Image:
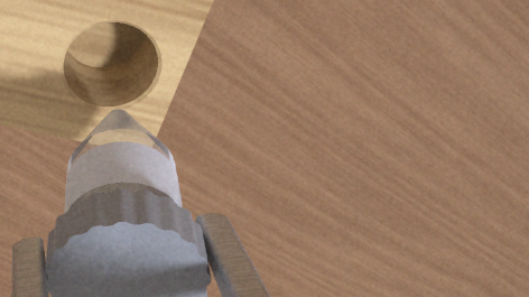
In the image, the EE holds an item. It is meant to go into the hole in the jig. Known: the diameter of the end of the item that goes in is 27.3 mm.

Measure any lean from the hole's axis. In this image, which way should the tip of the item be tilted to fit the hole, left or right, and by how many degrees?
Left, 4 degrees

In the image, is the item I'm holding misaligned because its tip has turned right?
Yes

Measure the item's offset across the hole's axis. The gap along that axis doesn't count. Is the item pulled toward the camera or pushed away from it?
pushed

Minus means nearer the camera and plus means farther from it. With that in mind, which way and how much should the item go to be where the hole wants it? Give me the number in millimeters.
-9 mm
